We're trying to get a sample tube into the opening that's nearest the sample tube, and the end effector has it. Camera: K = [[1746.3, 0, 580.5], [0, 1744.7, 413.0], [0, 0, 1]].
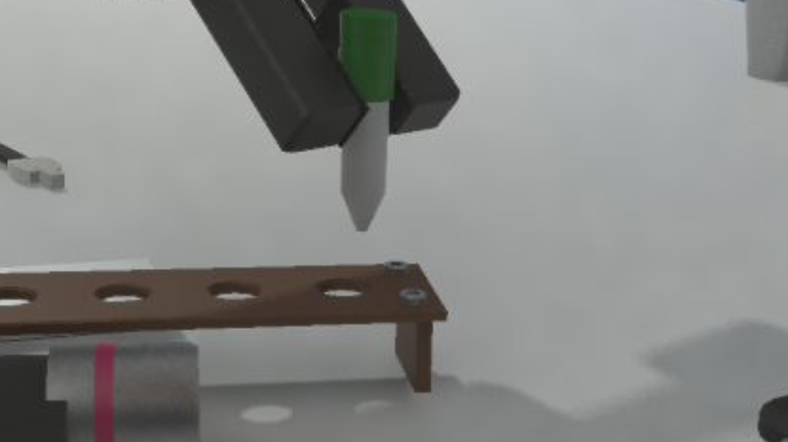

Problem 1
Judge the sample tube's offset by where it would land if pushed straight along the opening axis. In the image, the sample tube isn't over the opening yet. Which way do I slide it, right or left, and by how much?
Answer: Left, 3.4 mm
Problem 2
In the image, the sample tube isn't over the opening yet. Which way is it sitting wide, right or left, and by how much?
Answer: Right, 3.4 mm
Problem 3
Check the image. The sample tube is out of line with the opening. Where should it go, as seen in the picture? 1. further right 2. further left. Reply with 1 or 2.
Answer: 2
